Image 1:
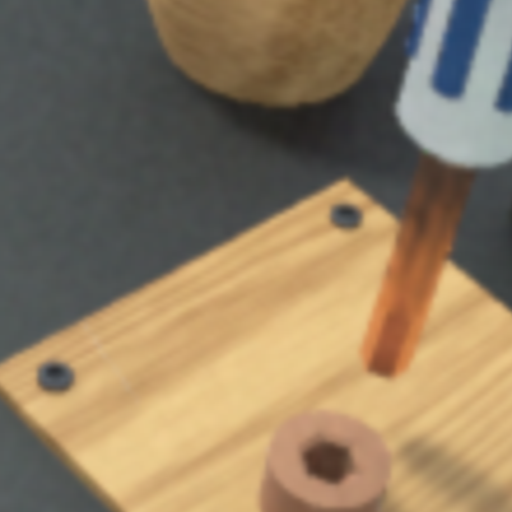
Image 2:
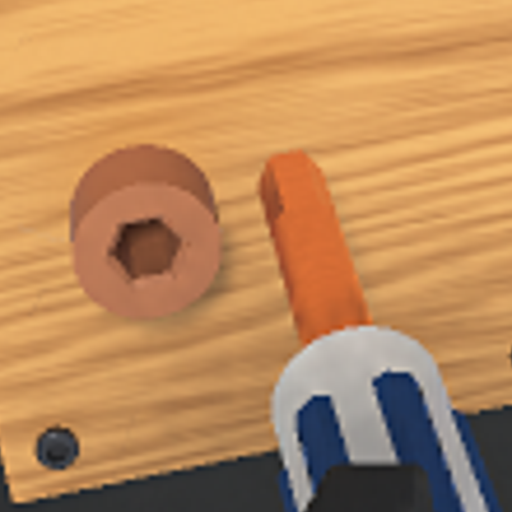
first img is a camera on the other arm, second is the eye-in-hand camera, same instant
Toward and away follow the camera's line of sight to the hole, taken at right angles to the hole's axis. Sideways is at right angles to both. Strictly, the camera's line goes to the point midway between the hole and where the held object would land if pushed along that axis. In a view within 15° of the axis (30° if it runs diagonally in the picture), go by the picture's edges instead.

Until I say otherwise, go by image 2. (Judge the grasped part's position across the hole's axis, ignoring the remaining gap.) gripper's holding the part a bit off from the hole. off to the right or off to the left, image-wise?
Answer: to the right
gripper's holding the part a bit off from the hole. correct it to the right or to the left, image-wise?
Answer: to the left
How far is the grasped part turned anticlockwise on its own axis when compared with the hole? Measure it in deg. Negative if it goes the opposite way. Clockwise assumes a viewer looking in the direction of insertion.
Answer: 2
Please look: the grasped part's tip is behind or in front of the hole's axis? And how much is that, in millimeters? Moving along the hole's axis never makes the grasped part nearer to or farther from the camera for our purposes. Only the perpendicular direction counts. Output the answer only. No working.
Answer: In front, 5 mm
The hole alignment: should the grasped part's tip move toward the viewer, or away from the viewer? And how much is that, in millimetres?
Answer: Away, 5 mm
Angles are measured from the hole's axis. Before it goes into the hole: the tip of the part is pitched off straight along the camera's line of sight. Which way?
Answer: Toward the lens
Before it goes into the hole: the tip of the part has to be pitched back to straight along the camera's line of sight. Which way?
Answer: Away from the lens
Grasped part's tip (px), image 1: (383, 362)
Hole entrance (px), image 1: (330, 458)
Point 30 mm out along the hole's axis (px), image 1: (381, 251)
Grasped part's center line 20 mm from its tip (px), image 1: (426, 232)
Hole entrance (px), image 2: (147, 252)
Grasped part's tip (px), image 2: (289, 176)
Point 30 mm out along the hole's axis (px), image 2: (173, 434)
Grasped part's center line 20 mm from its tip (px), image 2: (324, 294)
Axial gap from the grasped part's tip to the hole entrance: 2 mm
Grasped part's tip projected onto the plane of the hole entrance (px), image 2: (287, 168)
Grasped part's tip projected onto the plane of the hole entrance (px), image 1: (380, 372)
